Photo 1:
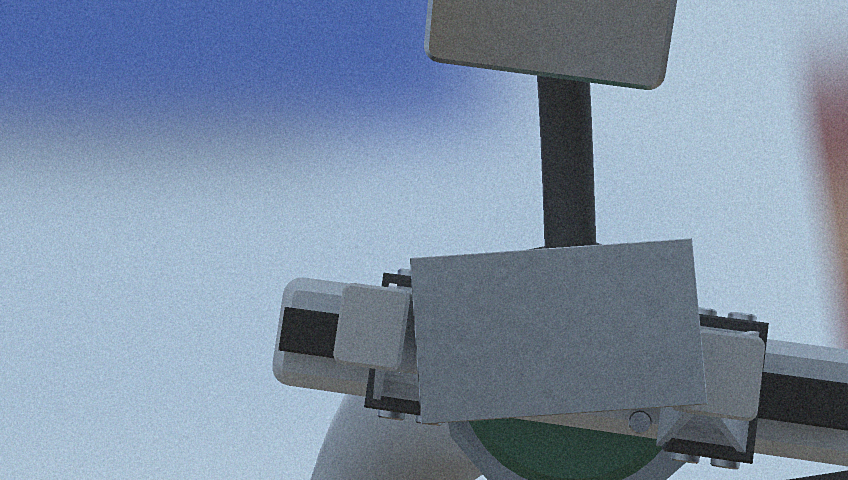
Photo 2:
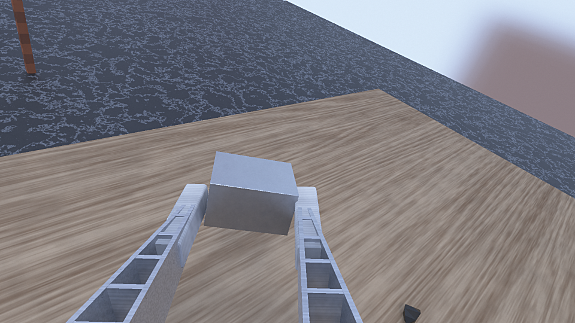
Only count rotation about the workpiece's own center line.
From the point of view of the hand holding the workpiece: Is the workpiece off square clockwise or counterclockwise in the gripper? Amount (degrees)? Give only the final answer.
12° clockwise
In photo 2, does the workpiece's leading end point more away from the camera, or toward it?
away
